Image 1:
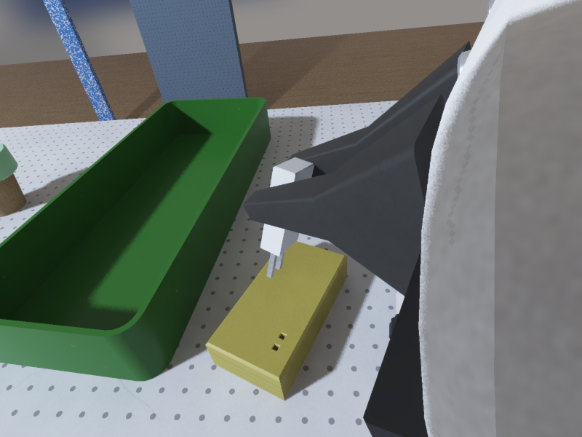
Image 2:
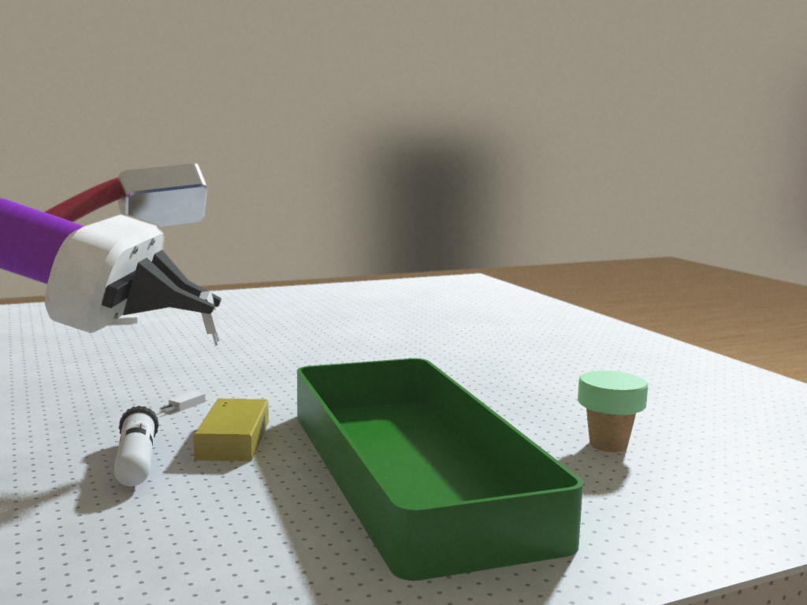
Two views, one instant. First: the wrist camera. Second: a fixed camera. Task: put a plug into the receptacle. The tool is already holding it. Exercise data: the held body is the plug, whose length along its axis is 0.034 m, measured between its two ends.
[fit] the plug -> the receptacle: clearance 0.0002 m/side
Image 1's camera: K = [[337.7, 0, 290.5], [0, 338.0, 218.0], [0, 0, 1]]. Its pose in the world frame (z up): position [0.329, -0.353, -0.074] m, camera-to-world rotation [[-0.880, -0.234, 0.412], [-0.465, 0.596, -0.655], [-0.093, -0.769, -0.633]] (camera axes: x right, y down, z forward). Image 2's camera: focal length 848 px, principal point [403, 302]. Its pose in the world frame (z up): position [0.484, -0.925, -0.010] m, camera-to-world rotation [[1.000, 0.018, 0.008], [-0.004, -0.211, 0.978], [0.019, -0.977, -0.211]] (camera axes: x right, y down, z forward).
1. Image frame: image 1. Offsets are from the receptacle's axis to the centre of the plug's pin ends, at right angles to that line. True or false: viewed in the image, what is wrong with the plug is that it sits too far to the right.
True
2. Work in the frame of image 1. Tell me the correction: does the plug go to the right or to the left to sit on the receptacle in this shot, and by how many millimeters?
To the left, 3 millimeters
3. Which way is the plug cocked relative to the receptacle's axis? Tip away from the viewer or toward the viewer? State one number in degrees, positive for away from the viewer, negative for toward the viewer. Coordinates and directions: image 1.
-8
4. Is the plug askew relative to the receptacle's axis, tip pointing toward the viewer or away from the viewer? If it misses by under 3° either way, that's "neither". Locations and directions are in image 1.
toward
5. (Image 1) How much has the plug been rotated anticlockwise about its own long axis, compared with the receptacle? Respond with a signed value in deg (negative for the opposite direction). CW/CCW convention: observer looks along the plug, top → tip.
-1
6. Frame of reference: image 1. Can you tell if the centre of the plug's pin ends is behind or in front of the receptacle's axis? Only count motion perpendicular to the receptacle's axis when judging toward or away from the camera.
in front
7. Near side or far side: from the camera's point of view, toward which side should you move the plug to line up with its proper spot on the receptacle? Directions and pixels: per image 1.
Far side
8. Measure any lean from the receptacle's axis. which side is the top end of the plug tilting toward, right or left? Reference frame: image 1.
right
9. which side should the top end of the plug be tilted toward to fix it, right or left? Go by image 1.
left
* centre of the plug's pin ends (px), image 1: [274, 271]
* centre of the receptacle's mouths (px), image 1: [279, 341]
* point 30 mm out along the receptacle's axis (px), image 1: [268, 291]
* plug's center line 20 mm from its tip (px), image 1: [285, 213]
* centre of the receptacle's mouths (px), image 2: [224, 404]
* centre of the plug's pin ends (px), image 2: [217, 342]
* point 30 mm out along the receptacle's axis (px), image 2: [223, 359]
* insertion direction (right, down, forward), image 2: [-0.02, 0.98, 0.21]
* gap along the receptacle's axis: 41 mm
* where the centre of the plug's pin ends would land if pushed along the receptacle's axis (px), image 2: [219, 404]
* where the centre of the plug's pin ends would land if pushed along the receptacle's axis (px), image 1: [287, 344]
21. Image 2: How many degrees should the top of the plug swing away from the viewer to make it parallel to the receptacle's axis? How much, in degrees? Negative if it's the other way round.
15
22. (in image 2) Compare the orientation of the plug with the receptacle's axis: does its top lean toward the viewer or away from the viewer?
toward
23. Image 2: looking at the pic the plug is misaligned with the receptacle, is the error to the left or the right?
to the left
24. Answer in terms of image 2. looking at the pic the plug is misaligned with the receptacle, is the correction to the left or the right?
to the right
